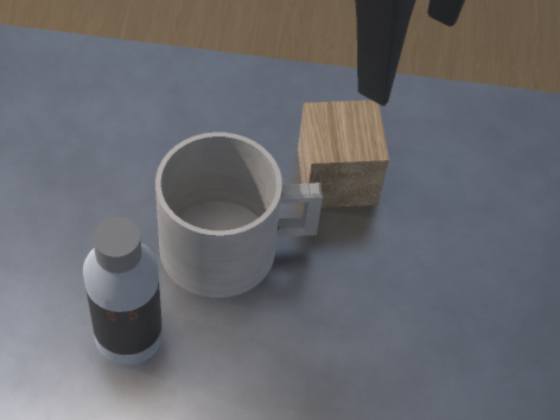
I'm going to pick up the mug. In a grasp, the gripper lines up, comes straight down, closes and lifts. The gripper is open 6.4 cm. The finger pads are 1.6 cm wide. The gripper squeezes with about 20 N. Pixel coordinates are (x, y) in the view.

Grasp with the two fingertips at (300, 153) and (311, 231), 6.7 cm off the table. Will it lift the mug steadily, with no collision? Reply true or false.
false
